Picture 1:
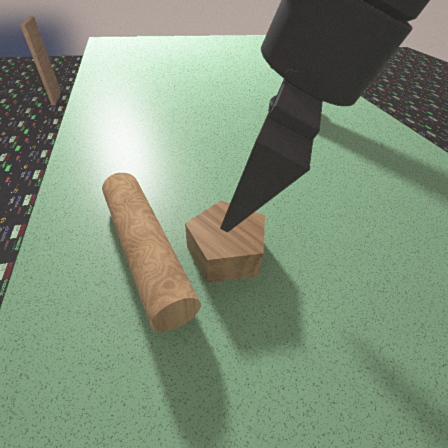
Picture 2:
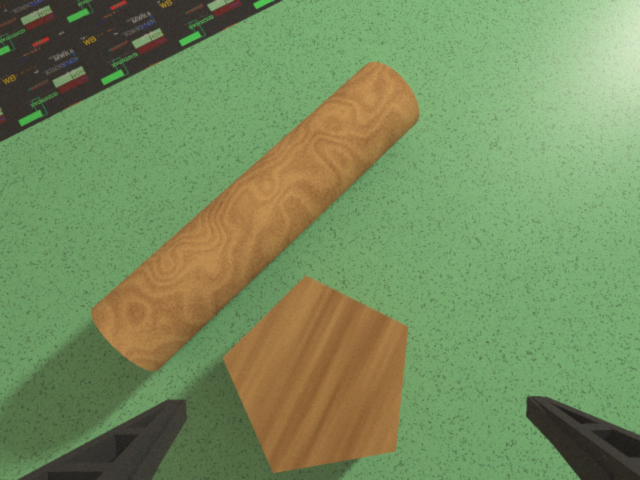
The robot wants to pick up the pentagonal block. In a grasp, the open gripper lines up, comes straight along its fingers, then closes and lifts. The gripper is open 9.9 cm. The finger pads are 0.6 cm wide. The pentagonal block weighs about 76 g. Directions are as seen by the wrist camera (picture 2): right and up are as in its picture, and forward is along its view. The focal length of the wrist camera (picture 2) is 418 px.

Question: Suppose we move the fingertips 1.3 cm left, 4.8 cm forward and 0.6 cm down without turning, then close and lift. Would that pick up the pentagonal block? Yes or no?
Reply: Yes
